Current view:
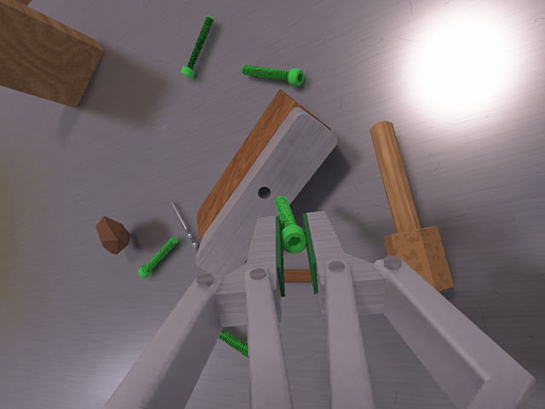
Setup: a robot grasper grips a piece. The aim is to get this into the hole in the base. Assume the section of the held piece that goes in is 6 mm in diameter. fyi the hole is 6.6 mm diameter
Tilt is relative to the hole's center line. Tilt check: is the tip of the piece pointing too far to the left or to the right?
left
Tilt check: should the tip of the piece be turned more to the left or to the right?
right
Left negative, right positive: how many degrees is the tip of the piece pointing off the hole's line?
-3°
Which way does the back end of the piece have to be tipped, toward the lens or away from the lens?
Away from the lens
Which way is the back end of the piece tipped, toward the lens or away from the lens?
Toward the lens
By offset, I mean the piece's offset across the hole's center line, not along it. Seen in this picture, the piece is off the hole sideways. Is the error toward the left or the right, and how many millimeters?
Toward the right, 7.9 mm
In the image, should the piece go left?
Yes
